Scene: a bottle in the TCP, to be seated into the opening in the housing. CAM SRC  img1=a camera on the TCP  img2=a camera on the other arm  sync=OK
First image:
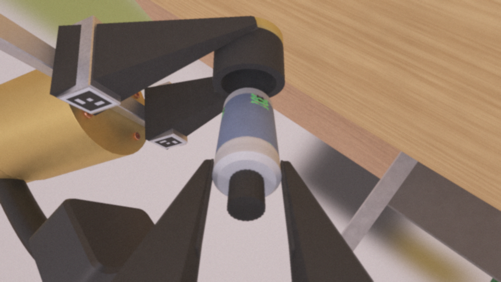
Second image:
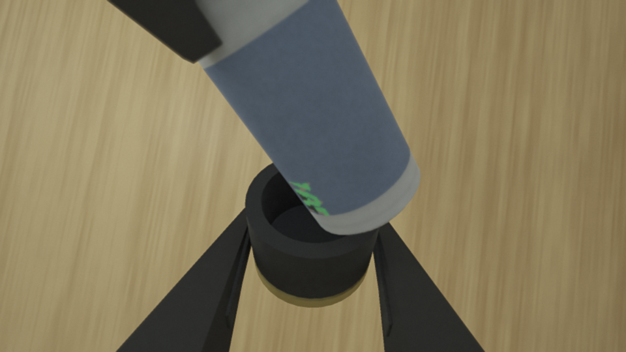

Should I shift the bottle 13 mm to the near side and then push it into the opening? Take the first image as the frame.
No. Tilt the bottle's tail end 34.3° to the far side, pivoting on its leading end. Then make that move, and push it straight in.
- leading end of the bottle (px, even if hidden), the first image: (248, 108)
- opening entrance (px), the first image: (248, 84)
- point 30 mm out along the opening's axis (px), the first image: (248, 146)
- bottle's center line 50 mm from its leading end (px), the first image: (246, 179)
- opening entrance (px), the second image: (314, 198)
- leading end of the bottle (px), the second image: (369, 197)
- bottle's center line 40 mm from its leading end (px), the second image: (267, 31)
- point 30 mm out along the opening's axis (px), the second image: (319, 89)
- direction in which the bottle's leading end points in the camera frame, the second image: [0.51, 0.73, 0.46]
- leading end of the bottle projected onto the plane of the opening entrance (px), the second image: (365, 214)
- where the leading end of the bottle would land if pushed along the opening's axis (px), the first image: (248, 97)
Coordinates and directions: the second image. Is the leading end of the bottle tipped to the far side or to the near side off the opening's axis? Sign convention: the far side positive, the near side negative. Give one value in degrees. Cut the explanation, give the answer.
-7.6
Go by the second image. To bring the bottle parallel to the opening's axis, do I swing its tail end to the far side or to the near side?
near side
